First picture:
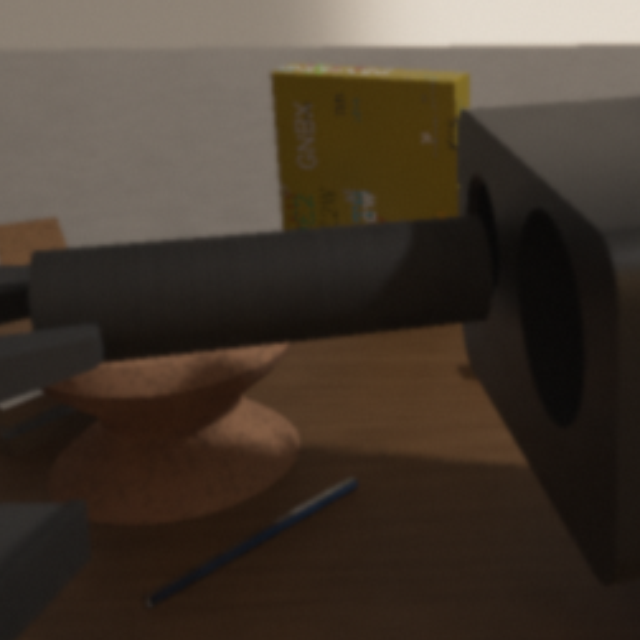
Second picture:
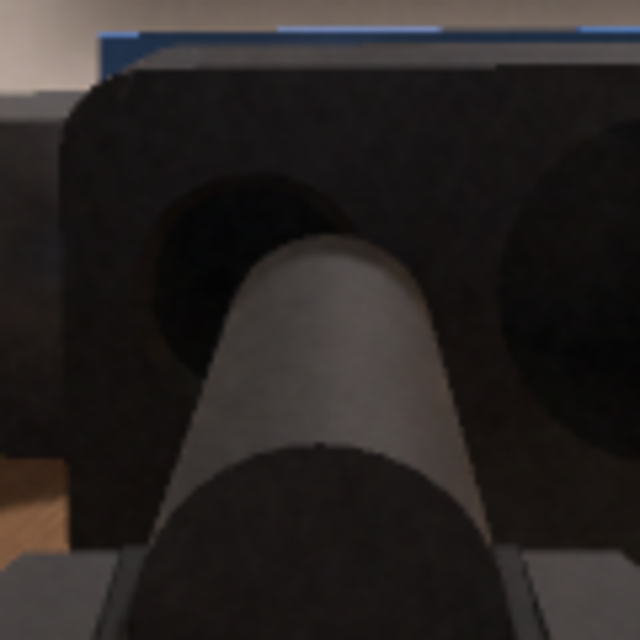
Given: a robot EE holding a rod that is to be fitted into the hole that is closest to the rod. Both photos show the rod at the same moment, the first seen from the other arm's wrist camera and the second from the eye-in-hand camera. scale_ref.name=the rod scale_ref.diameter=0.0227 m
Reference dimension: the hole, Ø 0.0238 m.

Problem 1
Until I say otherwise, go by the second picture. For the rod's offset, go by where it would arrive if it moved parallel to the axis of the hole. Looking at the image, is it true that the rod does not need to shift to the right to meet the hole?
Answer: Yes

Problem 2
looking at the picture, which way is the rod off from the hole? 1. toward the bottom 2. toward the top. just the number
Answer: 1
